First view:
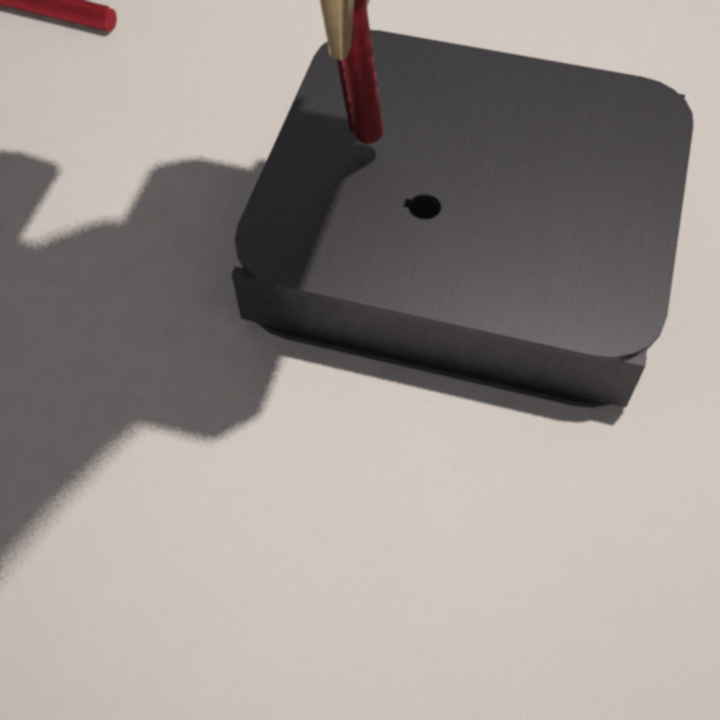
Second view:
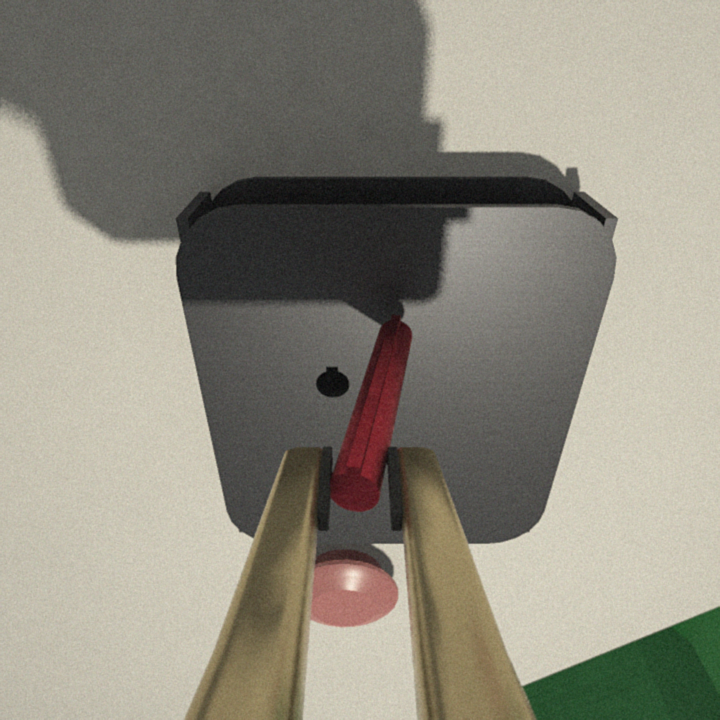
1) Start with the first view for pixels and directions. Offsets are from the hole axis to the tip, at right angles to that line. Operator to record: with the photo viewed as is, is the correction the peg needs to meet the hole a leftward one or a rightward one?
Rightward
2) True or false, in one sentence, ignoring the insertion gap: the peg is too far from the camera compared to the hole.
True, it is too far from the camera.
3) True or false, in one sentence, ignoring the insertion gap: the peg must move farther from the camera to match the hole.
False, it must not move farther from the camera.
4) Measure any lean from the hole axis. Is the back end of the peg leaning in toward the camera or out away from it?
toward
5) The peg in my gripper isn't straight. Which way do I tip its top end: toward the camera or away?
Away from the camera.
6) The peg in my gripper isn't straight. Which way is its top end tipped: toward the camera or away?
Toward the camera.
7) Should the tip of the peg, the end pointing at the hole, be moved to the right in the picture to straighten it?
No
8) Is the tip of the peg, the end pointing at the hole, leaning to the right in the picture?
Yes
